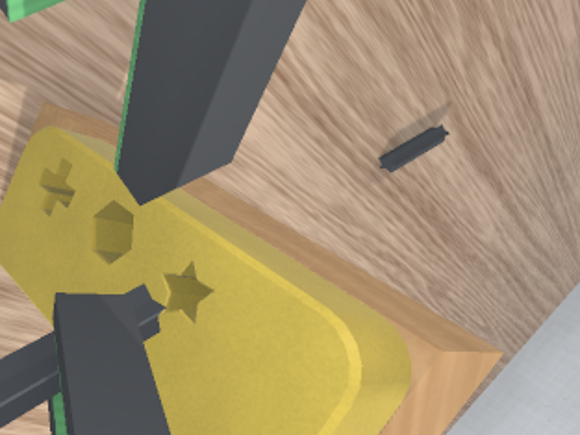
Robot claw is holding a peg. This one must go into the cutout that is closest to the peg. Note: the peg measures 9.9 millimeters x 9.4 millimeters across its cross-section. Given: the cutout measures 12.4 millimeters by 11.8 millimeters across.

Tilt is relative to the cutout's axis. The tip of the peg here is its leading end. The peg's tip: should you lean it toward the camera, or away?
away
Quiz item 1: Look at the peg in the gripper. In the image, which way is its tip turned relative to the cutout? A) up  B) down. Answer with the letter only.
A
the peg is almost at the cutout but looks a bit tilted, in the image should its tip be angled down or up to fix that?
its tip should be angled down.
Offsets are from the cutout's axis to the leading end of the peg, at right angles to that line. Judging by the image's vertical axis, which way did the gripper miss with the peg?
Down
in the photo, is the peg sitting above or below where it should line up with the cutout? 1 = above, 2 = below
2
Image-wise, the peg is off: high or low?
Low
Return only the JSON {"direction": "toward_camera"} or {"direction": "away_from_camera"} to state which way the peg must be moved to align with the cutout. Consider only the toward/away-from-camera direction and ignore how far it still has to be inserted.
{"direction": "toward_camera"}
